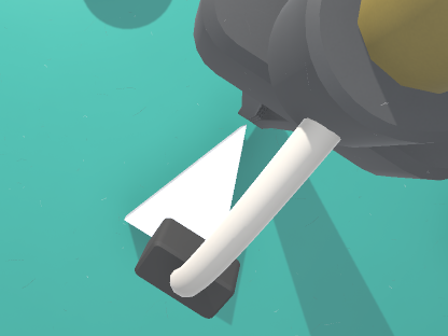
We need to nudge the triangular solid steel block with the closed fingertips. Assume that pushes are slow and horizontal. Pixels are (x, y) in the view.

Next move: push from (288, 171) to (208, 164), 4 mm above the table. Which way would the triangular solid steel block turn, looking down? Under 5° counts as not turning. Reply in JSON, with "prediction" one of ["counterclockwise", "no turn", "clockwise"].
{"prediction": "counterclockwise"}
